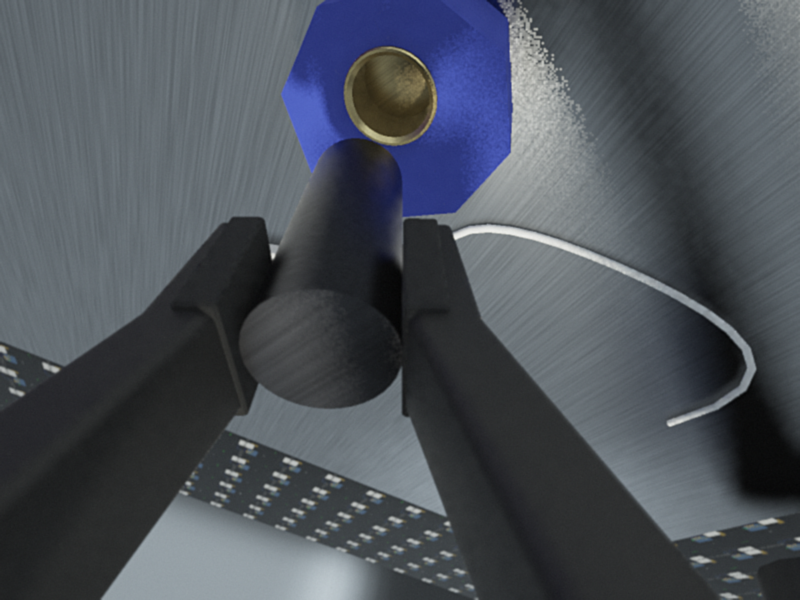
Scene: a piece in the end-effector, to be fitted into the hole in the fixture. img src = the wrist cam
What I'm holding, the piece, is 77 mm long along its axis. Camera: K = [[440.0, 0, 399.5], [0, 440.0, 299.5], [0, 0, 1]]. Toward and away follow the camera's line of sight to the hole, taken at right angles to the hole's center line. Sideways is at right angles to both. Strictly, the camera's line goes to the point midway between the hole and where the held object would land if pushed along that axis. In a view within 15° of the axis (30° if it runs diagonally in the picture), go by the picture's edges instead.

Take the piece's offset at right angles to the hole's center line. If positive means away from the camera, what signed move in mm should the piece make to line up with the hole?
-12 mm

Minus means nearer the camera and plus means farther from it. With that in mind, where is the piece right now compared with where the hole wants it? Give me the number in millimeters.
+12 mm

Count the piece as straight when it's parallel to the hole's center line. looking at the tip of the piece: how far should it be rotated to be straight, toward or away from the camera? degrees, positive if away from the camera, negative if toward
-13°

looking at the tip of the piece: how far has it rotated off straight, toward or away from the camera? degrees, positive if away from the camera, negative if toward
+13°

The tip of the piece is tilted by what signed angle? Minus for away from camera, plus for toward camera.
-13°

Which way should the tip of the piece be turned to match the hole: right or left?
Right
